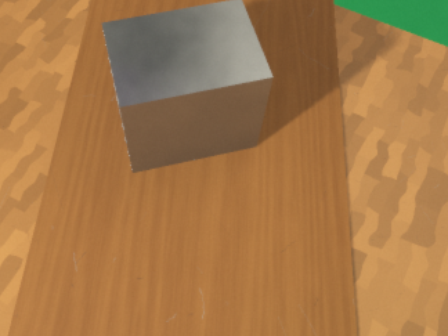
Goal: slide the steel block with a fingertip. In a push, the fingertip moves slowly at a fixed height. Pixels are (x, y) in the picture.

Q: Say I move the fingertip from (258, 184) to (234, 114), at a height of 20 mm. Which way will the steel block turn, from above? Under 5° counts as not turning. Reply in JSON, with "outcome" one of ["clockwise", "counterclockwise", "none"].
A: {"outcome": "counterclockwise"}
